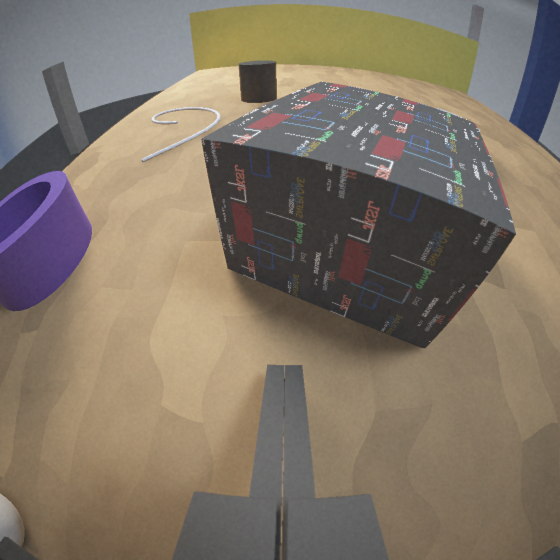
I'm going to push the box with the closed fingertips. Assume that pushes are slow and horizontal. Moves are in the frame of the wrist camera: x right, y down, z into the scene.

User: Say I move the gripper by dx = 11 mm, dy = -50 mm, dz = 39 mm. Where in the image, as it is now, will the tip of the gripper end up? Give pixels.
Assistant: (304, 259)

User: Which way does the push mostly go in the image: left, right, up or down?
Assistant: up

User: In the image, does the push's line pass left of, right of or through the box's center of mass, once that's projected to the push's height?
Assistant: Left of it

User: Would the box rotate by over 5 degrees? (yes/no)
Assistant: yes
